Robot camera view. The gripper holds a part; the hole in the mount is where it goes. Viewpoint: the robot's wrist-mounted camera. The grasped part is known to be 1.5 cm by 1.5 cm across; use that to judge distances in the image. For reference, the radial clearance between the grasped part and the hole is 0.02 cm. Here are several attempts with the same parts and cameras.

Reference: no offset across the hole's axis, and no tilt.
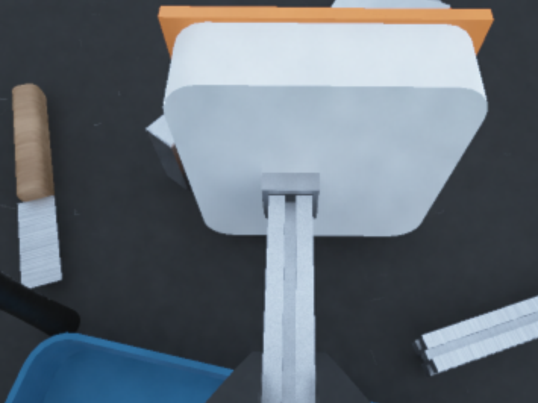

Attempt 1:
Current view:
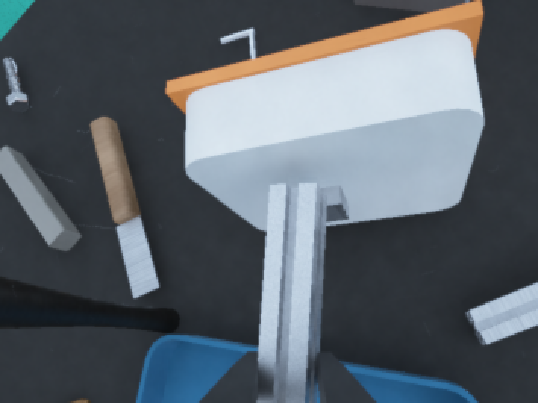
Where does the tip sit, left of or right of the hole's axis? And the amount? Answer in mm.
Left, 6.7 mm
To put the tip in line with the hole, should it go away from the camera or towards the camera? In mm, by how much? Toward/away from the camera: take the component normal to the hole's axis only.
Away, 30.8 mm
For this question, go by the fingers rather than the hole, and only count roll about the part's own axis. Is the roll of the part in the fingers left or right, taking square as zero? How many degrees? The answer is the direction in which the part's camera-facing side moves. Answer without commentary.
Left, 18°
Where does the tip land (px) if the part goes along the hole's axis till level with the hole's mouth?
(299, 186)

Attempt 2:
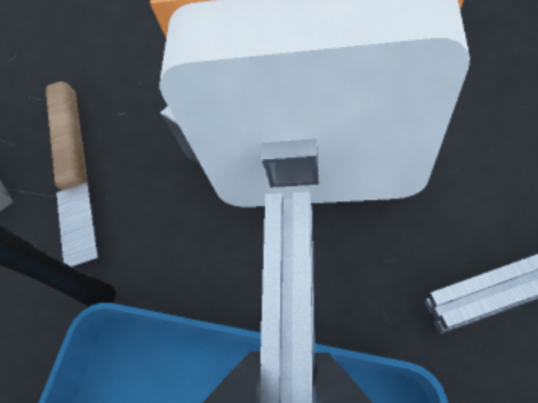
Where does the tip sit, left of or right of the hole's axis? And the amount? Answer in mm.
Left, 0.7 mm
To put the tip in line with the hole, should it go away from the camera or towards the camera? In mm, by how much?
Away, 4.2 mm
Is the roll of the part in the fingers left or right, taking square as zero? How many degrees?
Left, 7°
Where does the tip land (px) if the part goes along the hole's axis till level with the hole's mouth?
(289, 166)
